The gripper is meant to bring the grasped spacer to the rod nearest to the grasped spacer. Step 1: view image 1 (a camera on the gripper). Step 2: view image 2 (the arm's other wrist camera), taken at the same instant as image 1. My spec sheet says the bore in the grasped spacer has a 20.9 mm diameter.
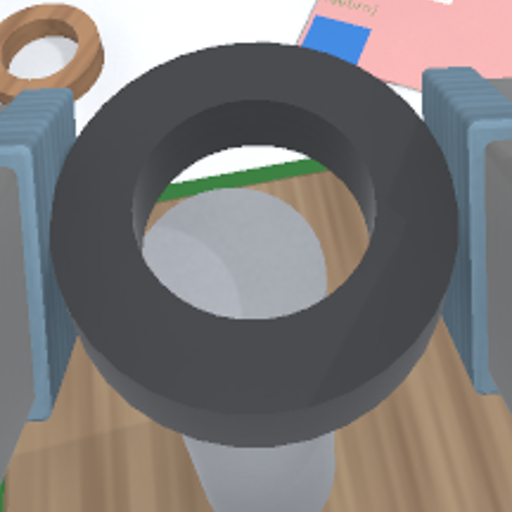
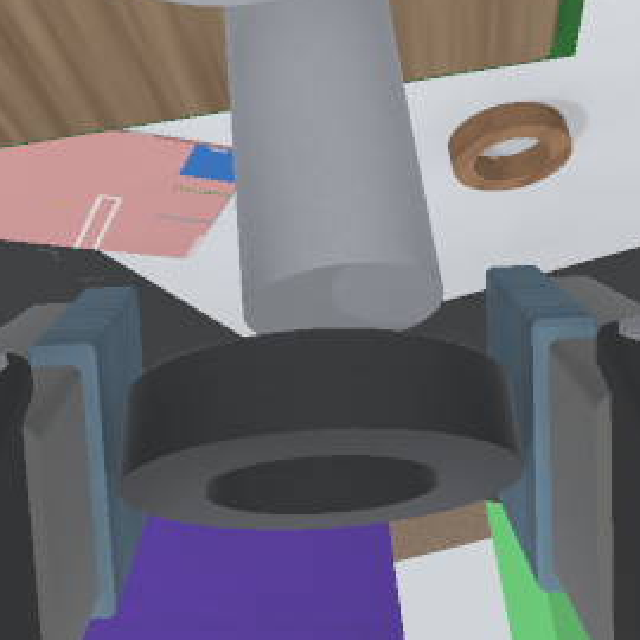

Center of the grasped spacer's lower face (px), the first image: (255, 242)
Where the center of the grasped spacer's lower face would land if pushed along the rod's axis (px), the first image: (263, 289)
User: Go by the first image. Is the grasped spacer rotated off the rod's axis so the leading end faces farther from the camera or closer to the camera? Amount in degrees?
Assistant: Farther, 1°
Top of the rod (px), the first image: (227, 275)
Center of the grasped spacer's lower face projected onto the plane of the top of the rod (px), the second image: (308, 304)
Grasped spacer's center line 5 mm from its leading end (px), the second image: (320, 456)
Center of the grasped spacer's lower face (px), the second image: (318, 400)
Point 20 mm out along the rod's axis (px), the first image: (204, 167)
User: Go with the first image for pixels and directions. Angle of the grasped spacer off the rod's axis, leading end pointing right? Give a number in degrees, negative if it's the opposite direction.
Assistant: -3
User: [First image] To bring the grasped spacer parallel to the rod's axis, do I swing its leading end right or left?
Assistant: Right
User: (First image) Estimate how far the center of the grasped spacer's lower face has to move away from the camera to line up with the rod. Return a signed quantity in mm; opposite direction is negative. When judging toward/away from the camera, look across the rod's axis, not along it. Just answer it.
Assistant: 2.2
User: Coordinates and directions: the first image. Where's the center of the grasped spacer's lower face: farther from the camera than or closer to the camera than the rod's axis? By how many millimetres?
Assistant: Closer, 2.2 mm
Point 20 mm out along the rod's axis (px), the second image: (370, 519)
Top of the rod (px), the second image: (343, 308)
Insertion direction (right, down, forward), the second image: [-0.11, -0.84, 0.53]
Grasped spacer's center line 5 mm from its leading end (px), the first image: (254, 215)
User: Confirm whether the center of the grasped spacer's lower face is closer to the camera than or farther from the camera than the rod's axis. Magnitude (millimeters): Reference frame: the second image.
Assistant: Closer, 1.9 mm
